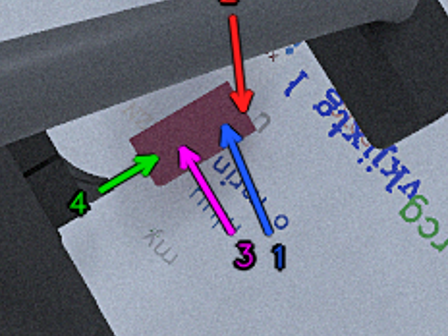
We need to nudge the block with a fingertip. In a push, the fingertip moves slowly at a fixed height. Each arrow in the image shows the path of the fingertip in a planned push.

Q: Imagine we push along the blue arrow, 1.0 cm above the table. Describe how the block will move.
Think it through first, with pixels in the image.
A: The push goes from (268, 232) to (225, 127).
In the image, it goes mostly up.
The center of mass is at (194, 134).
The push's line passes right of the center of mass.
Pushing up, right of the center of mass, turns it counterclockwise.
Answer: It slides, and turns counterclockwise by about 20° (seen from above).
